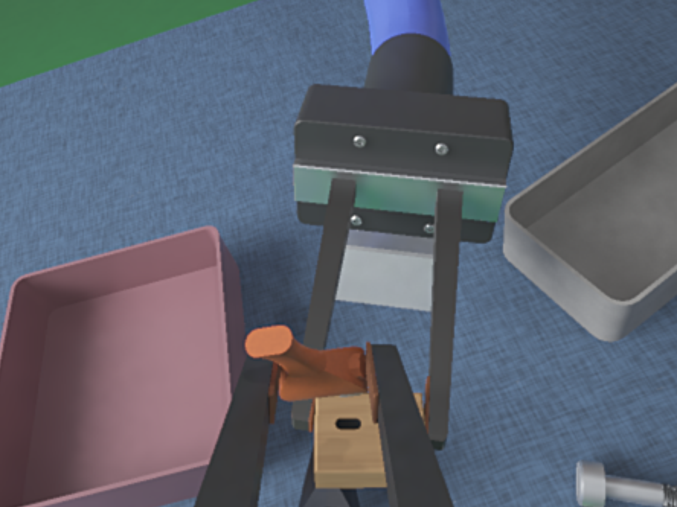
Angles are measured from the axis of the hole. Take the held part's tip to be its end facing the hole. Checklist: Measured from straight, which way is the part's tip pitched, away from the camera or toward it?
The tip is pitched 12.6° away from the camera.

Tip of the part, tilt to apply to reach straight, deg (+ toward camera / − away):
12.6°

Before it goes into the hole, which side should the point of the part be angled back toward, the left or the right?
It should be angled back toward the left.

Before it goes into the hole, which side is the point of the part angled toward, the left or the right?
It's angled toward the right.
